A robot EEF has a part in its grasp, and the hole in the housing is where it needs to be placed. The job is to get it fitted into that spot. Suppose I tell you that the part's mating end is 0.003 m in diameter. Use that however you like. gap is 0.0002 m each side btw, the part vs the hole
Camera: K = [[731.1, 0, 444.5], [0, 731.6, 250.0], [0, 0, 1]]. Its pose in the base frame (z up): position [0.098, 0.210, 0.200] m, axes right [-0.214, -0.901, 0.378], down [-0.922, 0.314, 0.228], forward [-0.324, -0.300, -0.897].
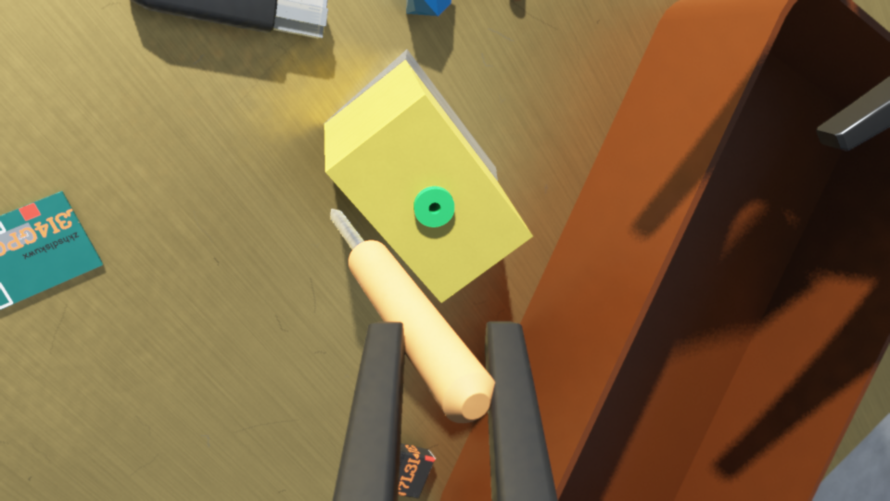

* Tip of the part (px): (331, 209)
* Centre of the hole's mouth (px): (434, 208)
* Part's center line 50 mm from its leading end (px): (403, 307)
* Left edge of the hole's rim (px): (428, 209)
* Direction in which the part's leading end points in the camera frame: [-0.37, -0.38, 0.85]
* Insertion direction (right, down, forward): [-0.15, -0.42, 0.90]
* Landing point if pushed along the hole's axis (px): (330, 173)
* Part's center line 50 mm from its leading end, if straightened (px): (336, 319)
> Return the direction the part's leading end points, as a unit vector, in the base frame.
[0.16, -0.04, -0.99]
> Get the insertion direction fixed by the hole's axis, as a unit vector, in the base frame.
[0.13, -0.26, -0.96]
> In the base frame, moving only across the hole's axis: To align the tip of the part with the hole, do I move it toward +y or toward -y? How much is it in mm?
-y, 24.1 mm
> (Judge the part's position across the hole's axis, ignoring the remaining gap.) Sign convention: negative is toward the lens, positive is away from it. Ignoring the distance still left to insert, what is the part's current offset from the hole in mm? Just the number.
-15.7
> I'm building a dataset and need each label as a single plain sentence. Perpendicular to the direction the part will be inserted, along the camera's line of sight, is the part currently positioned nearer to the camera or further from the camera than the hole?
It is positioned nearer to the camera.
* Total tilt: 13 degrees
